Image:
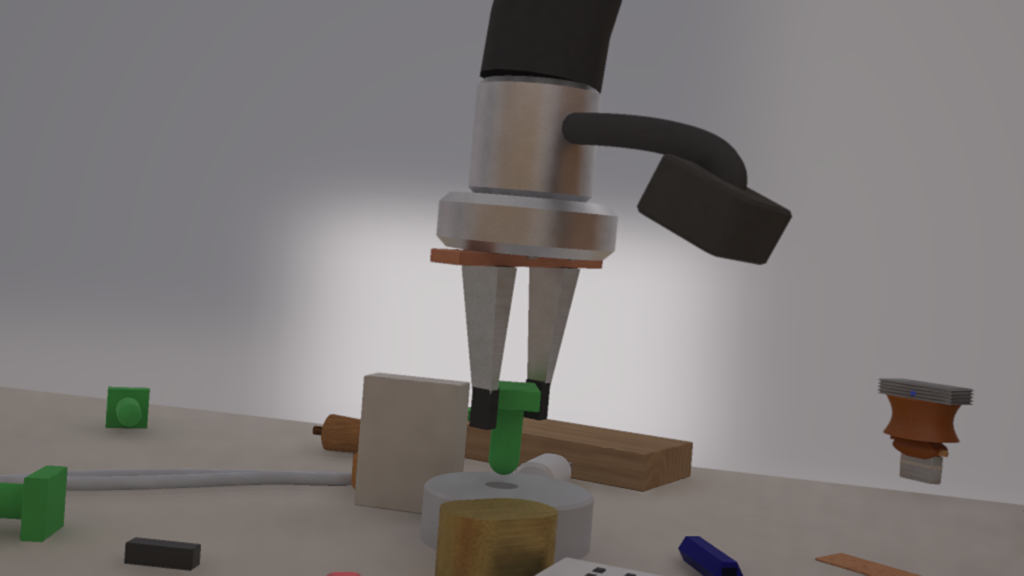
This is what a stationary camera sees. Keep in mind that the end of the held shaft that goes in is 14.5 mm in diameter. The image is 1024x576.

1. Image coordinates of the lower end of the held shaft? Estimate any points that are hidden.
(502, 474)
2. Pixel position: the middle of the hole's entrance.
(501, 485)
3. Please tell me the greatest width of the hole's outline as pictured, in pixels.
33
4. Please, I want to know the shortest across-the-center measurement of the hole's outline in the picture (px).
7
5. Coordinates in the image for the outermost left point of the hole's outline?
(485, 484)
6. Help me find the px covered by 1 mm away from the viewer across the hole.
0.4
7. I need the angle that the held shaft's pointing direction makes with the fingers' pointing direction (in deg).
0
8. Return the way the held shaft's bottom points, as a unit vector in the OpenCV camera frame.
[-0.09, 0.99, 0.06]
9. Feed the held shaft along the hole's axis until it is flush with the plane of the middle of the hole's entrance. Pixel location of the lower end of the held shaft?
(502, 481)
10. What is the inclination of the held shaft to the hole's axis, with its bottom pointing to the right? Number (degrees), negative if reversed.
-1
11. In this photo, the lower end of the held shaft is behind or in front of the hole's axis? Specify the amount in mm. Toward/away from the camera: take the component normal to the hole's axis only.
Can't tell exactly from this view: somewhere between 2 mm behind and 12 mm behind. A closer look or another angle would help.
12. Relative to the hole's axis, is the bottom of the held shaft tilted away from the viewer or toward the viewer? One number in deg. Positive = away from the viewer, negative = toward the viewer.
+2
